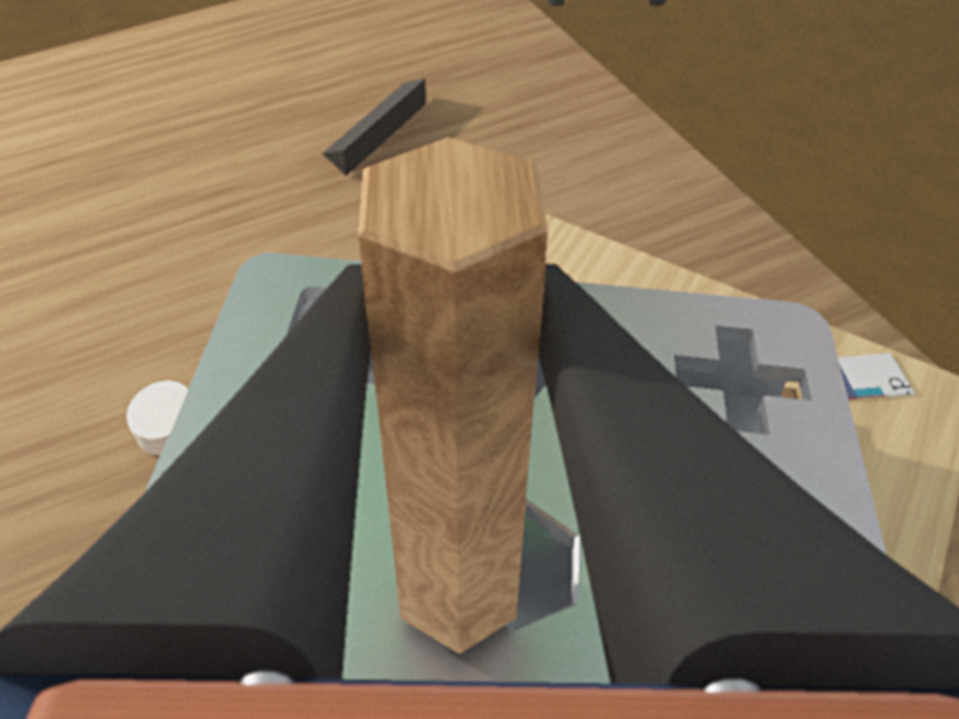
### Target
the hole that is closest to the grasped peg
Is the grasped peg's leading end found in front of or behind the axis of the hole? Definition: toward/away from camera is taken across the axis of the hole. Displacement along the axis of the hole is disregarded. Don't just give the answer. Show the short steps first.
Tip at (456, 586), hole at (517, 559)
Gap along the axis ≈ 4.3 mm
Pushed straight in, it lands at (456, 593)
Its miss has a component of 40.2 px toward the viewer
Scale that way ≈ 3.98 px/mm
Offset = 40.2 / 3.98 = 10.1 mm
Answer: In front
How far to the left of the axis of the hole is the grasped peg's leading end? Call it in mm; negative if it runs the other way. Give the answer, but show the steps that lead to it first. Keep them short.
Tip at (456, 586), hole at (517, 559)
Gap along the axis ≈ 4.3 mm
Pushed straight in, it lands at (456, 593)
Its miss has a component of 59.5 px to the left
Scale that way ≈ 3.96 px/mm
Offset = 59.5 / 3.96 = 15.0 mm
Answer: +15.0
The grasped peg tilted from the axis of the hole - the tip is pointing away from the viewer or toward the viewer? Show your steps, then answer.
If it were straight, the grasped peg would be seen about 22° from end-on
It's seen about 25° from end-on
Its tail end leans 25 - 22 = 3° away from the viewer, so its tip points toward the viewer
Answer: Toward
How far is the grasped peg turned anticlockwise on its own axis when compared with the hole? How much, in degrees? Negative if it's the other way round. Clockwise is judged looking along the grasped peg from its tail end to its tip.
+9
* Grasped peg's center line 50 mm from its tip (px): (455, 474)
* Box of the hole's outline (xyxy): [459, 501, 574, 623]
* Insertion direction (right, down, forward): [0.07, 0.73, 0.68]
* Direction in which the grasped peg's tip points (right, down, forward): [0.06, 0.78, 0.63]
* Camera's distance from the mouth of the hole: 23.8 cm
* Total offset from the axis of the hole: 18.1 mm
